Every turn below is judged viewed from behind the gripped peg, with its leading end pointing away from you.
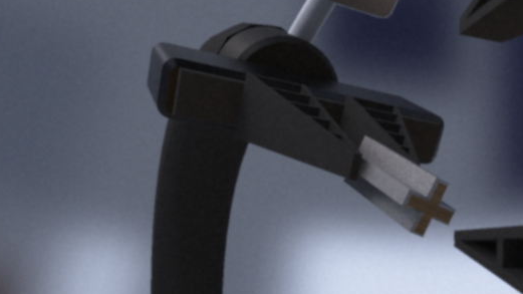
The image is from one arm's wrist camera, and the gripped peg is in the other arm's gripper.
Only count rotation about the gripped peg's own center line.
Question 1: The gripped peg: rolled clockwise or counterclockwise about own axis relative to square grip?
Counterclockwise
